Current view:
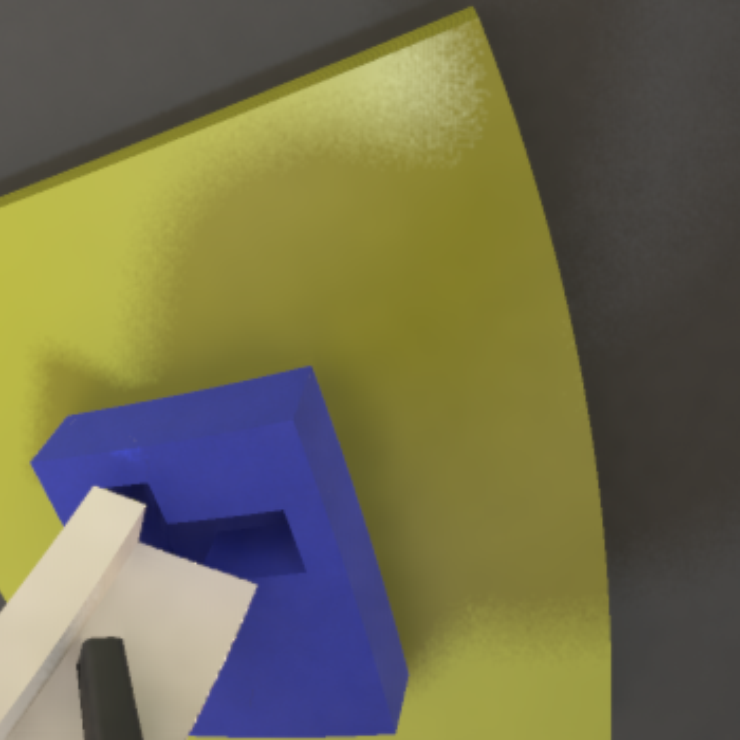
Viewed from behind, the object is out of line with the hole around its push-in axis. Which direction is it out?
Clockwise
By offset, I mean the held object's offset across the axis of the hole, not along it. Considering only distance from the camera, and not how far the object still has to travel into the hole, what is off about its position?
It is too far from the camera
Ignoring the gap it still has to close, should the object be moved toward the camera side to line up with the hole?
Yes
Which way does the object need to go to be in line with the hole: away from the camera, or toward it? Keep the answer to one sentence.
It needs to go toward the camera.
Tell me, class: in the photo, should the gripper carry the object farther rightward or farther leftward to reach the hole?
It should carry it farther rightward.
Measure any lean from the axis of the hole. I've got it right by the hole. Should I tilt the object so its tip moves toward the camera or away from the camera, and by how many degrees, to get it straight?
Tip away from the camera, 2°
